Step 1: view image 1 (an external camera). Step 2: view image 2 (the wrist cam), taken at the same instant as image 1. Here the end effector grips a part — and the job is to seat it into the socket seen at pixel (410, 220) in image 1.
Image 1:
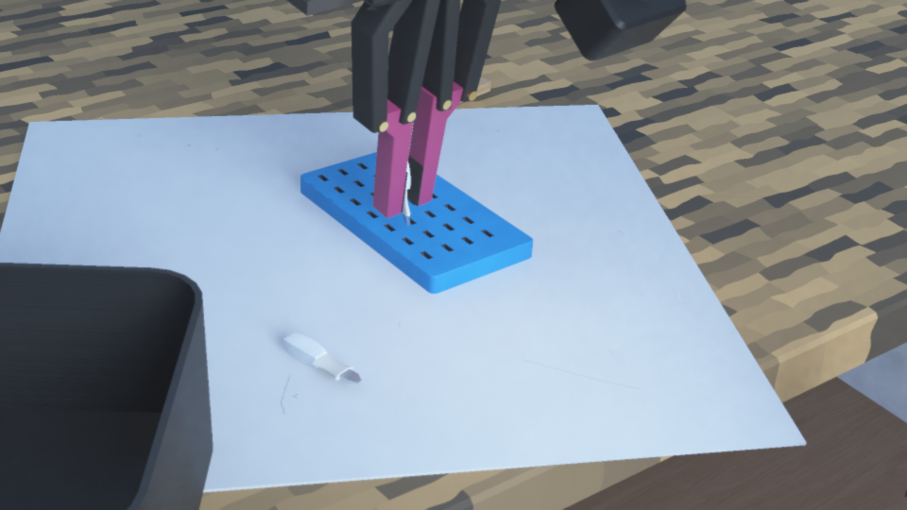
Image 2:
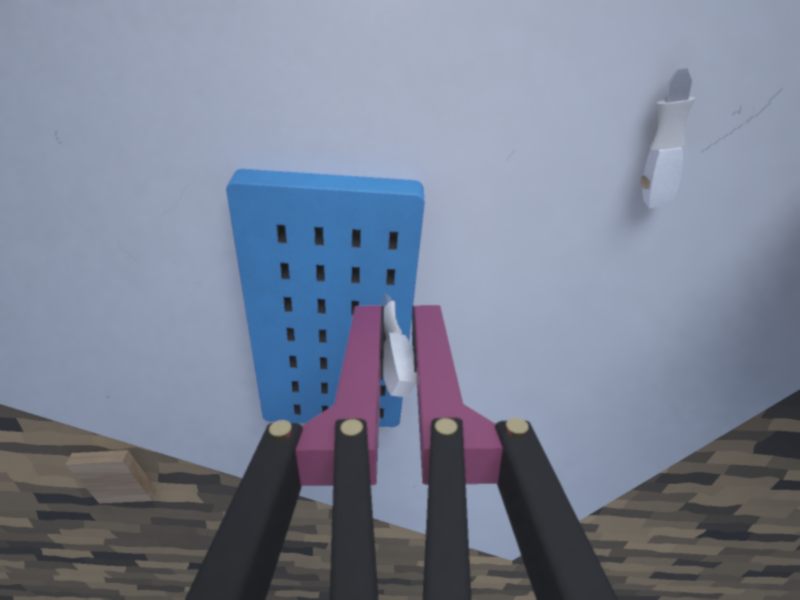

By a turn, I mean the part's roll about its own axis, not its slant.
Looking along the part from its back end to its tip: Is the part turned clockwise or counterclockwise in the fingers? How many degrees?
21.6° clockwise
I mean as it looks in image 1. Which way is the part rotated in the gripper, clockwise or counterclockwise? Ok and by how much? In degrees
21.6° clockwise
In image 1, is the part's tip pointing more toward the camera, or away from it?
away
